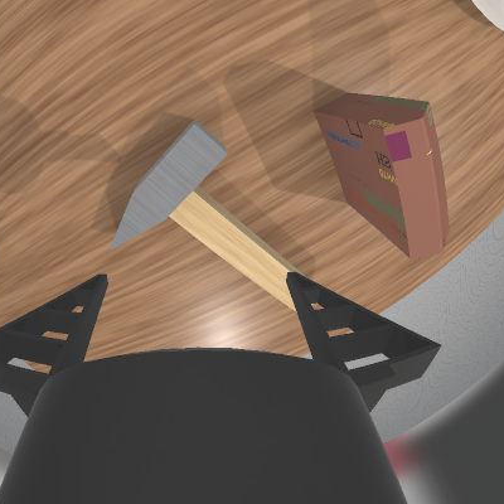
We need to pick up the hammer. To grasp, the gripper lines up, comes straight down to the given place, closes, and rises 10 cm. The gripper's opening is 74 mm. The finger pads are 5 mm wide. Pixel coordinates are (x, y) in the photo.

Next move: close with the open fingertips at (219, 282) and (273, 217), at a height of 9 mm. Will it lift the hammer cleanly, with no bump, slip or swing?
No.
